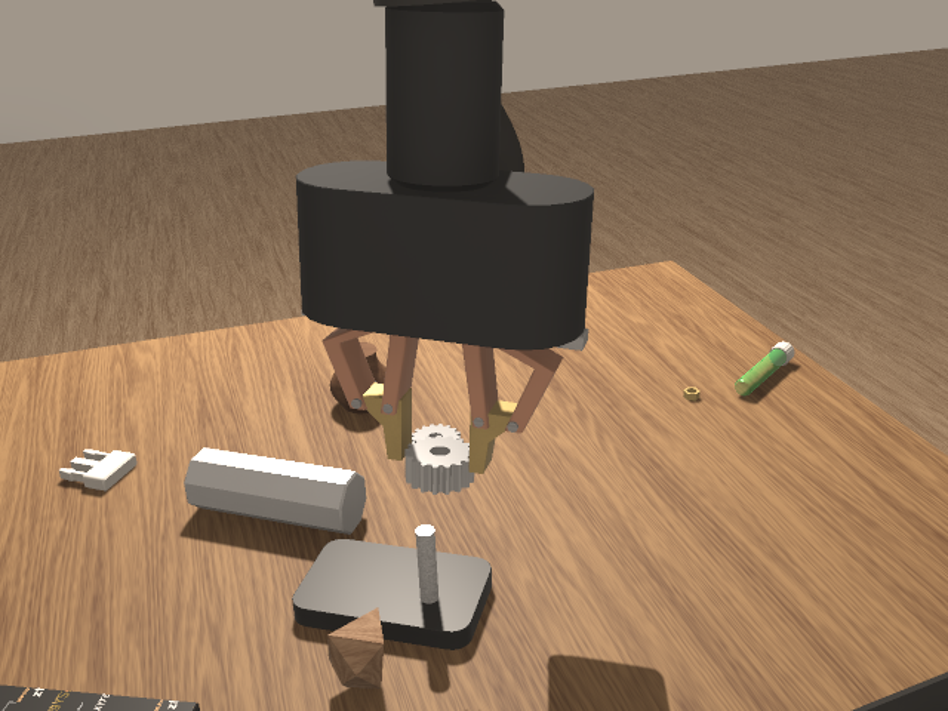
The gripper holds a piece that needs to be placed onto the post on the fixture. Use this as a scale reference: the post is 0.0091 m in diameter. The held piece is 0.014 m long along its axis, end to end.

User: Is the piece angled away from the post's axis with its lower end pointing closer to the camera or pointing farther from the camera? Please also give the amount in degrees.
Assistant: 4° closer
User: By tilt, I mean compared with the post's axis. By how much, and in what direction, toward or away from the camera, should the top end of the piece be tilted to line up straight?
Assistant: 4° toward the camera
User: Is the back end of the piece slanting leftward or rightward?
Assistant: It slants rightward.
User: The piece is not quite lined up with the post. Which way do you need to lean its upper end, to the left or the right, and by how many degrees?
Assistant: To the left, 3°
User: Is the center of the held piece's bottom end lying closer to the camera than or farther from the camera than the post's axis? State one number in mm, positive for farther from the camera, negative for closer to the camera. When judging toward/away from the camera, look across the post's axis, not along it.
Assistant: -2.7
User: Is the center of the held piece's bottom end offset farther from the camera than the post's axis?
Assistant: No
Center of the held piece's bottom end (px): (439, 477)
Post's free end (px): (425, 530)
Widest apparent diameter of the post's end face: 19 px
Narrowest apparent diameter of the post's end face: 11 px
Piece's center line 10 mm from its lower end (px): (440, 458)
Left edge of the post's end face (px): (415, 531)
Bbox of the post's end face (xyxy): [415, 524, 434, 536]
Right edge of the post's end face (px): (434, 529)
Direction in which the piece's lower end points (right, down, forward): [-0.02, 0.93, 0.38]
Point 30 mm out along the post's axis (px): (421, 477)
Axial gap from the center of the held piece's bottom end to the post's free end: 30.9 mm
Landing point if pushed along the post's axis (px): (442, 532)
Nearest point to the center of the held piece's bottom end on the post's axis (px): (421, 475)
